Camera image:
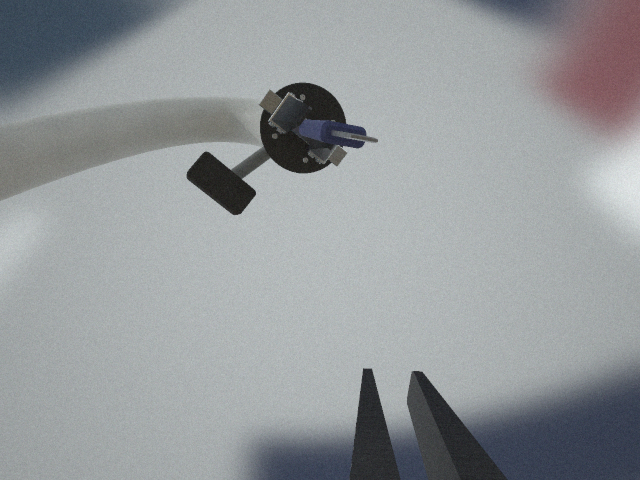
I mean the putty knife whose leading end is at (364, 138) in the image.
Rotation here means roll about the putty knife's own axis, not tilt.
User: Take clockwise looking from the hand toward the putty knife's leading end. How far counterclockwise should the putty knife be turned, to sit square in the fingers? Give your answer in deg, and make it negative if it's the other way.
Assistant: +27.8

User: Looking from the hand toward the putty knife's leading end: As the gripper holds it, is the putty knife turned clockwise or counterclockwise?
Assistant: clockwise
